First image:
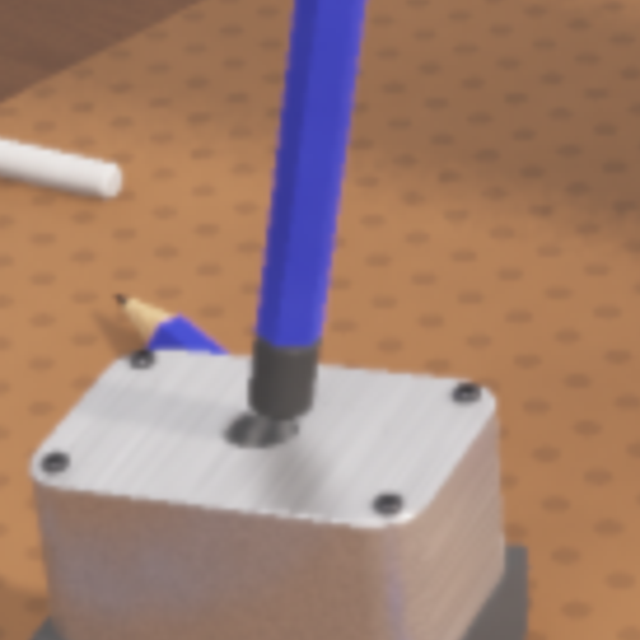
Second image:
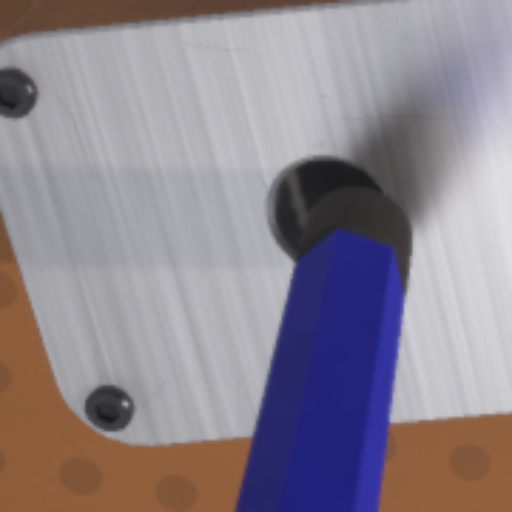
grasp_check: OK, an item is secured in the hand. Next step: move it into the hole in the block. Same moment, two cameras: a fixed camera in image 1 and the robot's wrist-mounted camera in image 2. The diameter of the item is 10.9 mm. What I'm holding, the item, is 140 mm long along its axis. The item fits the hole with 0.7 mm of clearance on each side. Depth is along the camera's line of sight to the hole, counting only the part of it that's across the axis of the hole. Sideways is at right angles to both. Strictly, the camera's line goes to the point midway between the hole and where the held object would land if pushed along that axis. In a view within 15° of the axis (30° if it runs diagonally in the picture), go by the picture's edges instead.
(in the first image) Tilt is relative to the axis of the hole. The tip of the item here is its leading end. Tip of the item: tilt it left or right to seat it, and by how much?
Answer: Right by 11°

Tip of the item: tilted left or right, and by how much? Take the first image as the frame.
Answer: Left by 11°

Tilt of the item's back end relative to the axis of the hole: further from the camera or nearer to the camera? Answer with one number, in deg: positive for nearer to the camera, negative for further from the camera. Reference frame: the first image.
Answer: 1

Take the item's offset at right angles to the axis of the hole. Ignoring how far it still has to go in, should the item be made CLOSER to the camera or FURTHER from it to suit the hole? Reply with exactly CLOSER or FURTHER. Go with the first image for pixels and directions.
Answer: FURTHER

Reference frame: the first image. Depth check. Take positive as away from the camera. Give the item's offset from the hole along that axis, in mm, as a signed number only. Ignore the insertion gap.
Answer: -2.0

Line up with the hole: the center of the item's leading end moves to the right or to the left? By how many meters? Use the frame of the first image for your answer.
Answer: 0.0033 m left
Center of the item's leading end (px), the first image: (279, 406)
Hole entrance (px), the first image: (260, 428)
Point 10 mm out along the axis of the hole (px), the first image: (255, 375)
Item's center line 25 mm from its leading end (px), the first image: (296, 271)
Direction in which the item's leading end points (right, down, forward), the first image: [-0.01, 0.80, 0.60]
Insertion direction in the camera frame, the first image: [0.18, 0.81, 0.56]
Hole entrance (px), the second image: (331, 217)
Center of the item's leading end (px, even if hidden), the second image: (358, 235)
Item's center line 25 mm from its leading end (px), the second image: (343, 321)
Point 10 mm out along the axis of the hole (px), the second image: (308, 256)
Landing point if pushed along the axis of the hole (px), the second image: (369, 217)
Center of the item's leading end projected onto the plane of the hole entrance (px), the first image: (281, 431)
